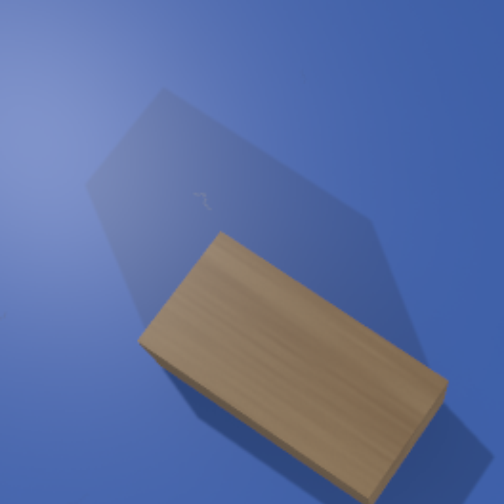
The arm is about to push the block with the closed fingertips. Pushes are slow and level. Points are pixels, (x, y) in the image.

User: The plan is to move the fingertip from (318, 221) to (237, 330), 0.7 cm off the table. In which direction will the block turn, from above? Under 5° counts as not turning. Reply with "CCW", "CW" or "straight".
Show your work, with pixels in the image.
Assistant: In the image, it goes mostly down.
The center of mass is at (297, 372). Projected to the push's height, it's at (298, 376).
The push's line passes left of the center of mass.
Pushing down, left of the center of mass, turns it counterclockwise.
Answer: CCW
